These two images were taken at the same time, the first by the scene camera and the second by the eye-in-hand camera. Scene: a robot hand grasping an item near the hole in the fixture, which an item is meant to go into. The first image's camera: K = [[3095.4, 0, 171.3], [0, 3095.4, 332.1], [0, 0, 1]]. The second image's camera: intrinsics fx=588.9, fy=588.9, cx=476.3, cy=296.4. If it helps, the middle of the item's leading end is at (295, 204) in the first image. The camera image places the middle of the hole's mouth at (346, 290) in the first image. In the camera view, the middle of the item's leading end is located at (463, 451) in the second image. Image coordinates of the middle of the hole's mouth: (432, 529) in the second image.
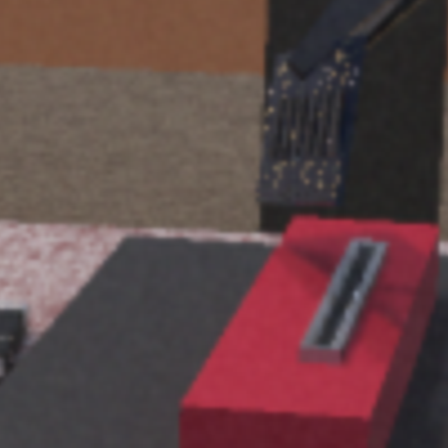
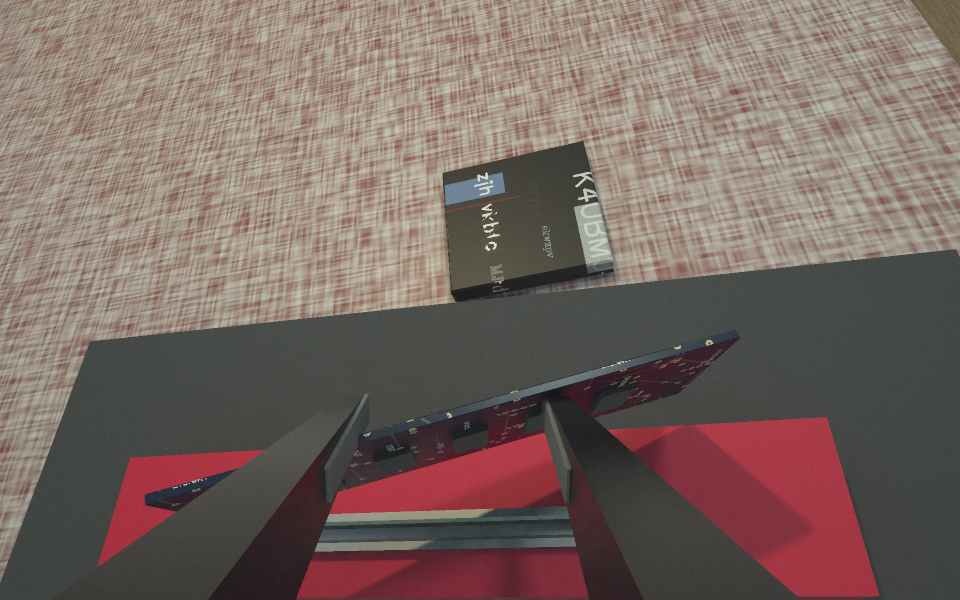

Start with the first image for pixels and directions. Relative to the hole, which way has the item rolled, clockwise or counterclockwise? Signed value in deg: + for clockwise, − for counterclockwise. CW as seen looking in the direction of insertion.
-16
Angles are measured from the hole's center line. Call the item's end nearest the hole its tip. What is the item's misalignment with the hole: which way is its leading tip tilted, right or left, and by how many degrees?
Left, 6 degrees
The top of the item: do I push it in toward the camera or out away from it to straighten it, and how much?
In toward the camera, 13 degrees
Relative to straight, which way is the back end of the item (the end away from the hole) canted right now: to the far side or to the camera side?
Far side
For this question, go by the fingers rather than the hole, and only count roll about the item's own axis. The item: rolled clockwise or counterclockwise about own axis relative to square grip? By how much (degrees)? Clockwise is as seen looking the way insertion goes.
Counterclockwise, 16°
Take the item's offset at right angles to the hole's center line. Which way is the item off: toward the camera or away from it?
Away from the camera, 12.4 mm.
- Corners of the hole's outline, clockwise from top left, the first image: (361, 243), (375, 244), (329, 344), (313, 343)
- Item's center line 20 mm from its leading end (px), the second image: (461, 431)
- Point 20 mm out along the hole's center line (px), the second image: (402, 514)
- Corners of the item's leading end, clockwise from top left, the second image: (243, 511), (664, 390), (667, 397), (244, 519)
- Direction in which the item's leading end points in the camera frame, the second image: [0.00, 0.43, 0.90]
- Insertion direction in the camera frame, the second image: [0.23, 0.49, 0.84]
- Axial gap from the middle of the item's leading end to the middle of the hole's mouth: 15.6 mm
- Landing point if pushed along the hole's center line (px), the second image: (480, 469)
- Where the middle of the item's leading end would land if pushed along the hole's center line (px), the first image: (292, 275)
